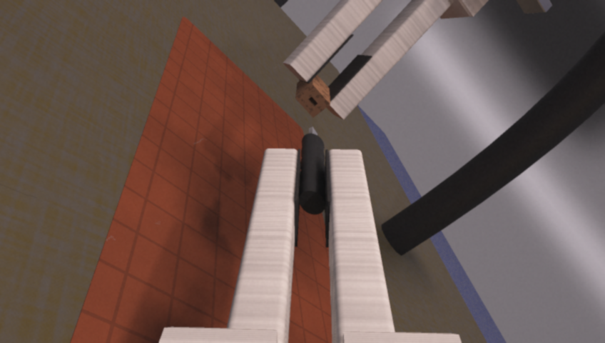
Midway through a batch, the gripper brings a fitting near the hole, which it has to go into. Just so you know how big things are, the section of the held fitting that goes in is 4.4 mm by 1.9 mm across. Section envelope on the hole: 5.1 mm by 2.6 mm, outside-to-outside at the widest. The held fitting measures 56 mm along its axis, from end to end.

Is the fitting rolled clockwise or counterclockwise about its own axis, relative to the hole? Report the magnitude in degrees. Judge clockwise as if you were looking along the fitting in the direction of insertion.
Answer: Can't tell exactly from this view: somewhere between 16° clockwise and 13° counterclockwise. A closer look or another angle would help.
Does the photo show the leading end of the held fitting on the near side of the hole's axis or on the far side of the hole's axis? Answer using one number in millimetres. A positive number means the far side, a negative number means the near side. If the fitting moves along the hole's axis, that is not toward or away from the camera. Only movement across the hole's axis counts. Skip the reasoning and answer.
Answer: +3
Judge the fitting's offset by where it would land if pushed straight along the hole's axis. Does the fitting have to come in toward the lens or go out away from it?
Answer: in
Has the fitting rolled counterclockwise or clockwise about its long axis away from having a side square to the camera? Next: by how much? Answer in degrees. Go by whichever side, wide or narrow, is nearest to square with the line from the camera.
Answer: Unclear from this view: probably between 16° counterclockwise and 46° counterclockwise. A closer look or another angle would help.
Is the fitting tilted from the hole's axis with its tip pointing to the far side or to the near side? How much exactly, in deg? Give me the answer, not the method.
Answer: 0°
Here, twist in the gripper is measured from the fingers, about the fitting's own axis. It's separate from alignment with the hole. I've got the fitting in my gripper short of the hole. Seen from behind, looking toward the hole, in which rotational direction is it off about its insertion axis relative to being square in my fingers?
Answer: Counter-clockwise
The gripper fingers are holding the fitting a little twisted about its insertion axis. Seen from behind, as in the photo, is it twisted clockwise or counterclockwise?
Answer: Counterclockwise
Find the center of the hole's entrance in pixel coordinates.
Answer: [312, 101]
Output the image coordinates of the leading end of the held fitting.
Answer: [313, 131]
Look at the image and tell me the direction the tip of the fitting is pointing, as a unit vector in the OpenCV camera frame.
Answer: [0.03, -0.52, 0.85]
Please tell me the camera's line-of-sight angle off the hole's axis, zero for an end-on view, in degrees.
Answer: 22°
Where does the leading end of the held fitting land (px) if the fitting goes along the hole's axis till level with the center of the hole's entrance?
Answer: [313, 107]
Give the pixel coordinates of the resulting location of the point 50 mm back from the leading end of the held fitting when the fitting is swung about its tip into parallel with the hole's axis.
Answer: [312, 192]
